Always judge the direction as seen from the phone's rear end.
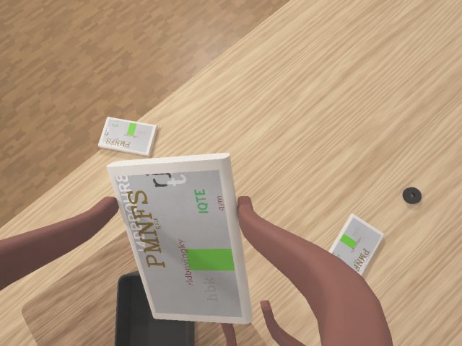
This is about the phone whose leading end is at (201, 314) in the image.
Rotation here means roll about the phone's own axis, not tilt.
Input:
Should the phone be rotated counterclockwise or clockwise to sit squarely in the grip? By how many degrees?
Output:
counterclockwise, 12°
